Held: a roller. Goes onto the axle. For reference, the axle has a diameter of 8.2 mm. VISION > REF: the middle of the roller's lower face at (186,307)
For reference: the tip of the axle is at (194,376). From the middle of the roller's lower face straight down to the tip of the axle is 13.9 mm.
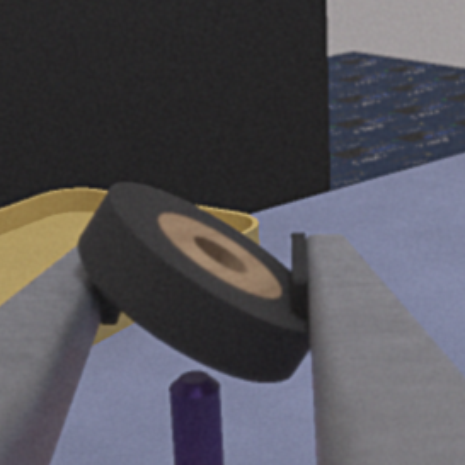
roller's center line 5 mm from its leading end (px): (203,280)
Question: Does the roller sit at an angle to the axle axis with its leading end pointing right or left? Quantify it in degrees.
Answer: 35° left
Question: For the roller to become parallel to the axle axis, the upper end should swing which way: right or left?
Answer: left
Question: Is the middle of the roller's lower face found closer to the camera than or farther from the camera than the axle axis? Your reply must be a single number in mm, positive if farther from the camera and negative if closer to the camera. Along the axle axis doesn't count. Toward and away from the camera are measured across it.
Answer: -5
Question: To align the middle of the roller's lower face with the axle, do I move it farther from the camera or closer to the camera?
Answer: farther
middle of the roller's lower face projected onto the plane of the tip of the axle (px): (191,389)
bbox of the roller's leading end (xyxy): [74, 234, 291, 386]
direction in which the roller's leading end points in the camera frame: [-0.55, 0.82, 0.17]
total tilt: 35°
